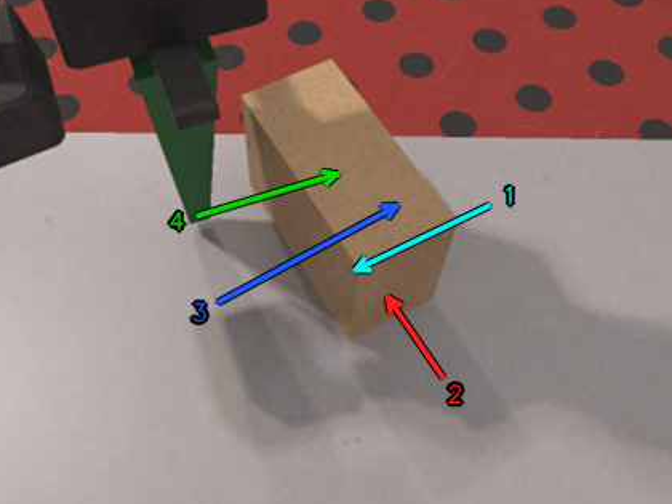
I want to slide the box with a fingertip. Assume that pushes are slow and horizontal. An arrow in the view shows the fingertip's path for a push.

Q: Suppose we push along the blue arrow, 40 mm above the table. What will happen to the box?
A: It slides, and turns counterclockwise by about 40° (seen from above).
